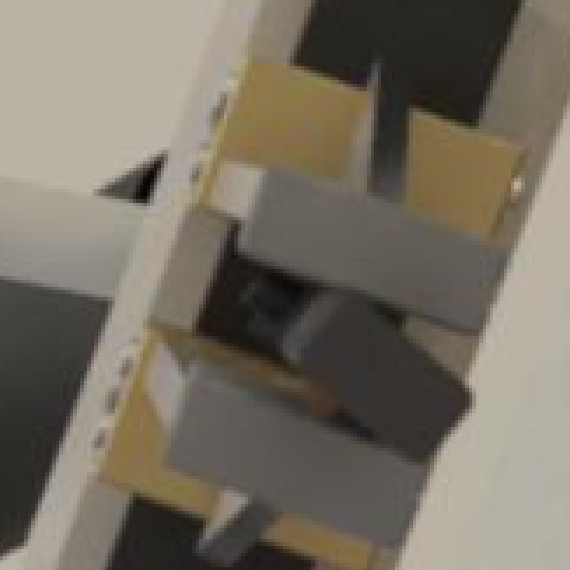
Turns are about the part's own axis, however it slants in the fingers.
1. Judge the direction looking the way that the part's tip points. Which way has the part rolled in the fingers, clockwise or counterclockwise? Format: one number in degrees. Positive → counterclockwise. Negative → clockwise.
20
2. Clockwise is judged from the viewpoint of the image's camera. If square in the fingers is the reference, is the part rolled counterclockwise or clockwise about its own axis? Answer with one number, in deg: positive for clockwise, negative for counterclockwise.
20
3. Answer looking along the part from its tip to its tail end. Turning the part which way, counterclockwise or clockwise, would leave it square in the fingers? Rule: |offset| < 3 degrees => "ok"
counterclockwise
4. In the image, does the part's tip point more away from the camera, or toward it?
toward
